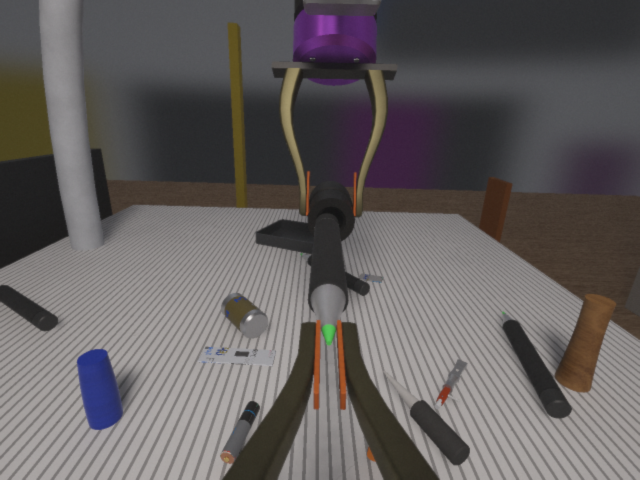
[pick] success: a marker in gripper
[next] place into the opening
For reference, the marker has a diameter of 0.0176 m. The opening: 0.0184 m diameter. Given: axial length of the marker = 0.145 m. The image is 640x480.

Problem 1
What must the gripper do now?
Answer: Shift the marker 3 mm right and 2 mm closer to the camera. Then slide it straight in.
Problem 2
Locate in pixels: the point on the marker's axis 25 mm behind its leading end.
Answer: (327, 234)
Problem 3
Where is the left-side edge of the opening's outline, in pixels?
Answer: (318, 221)
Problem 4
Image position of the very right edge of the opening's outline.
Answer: (343, 220)
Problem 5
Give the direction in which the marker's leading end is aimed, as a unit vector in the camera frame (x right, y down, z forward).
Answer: [0.01, -0.32, 0.95]
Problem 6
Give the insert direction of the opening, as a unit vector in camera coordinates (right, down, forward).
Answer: [0.01, -0.32, 0.95]
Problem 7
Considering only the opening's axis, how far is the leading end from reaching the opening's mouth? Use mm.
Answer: Unclear at this size: about 0 to 10 mm. A closer look would settle it.
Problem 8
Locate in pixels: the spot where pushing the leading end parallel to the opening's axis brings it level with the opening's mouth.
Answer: (326, 224)
